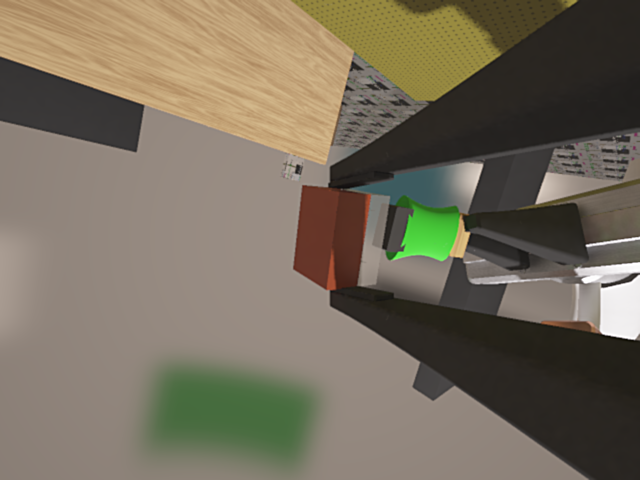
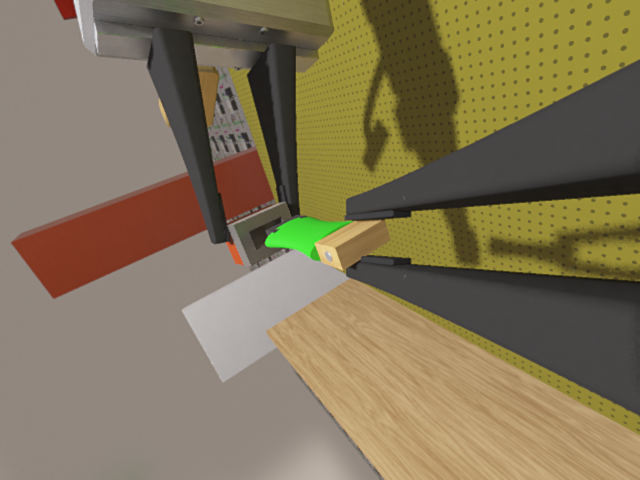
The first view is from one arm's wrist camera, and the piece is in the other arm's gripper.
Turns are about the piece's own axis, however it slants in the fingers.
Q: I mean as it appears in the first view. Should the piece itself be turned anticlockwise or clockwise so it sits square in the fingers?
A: Anticlockwise

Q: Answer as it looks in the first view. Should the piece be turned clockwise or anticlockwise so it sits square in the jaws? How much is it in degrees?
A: Anticlockwise, 26 degrees

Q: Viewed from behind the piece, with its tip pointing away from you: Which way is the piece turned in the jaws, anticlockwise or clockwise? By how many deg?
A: Anticlockwise, 26 degrees
